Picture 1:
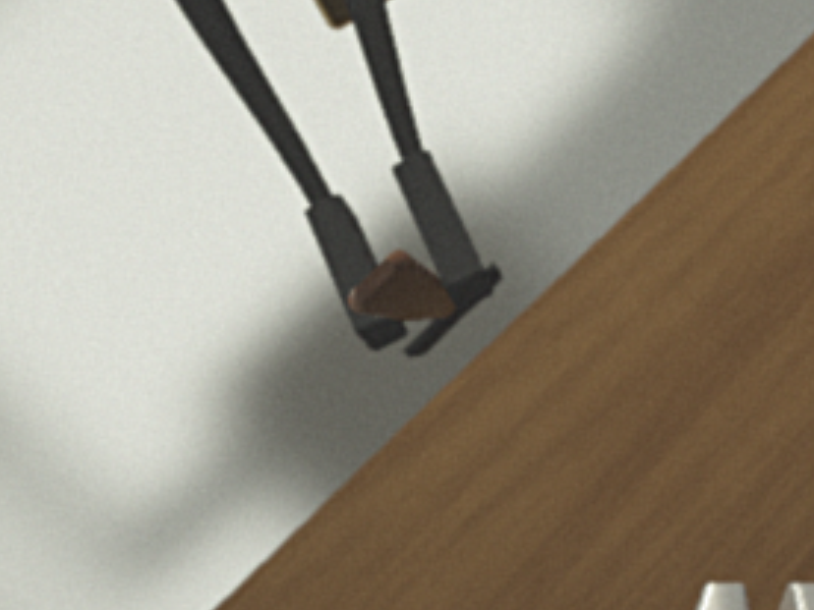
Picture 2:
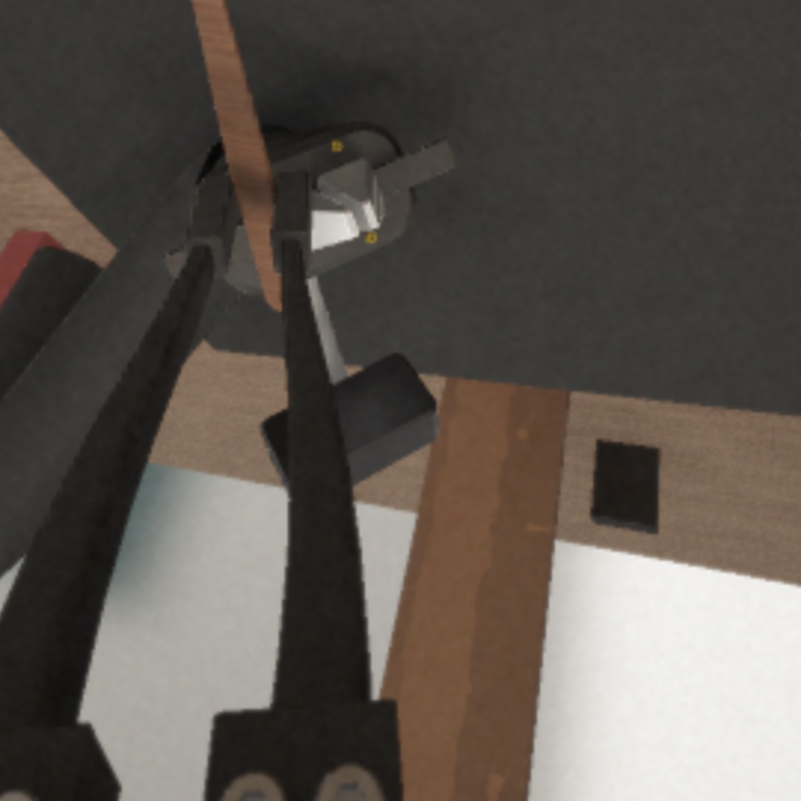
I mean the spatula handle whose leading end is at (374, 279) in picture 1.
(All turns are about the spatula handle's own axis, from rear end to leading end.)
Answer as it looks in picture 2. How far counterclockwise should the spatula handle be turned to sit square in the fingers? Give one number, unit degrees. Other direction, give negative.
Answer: +18.0
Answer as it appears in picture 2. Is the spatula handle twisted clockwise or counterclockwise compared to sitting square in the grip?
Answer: clockwise
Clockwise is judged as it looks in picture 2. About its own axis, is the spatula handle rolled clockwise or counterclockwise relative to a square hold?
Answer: clockwise
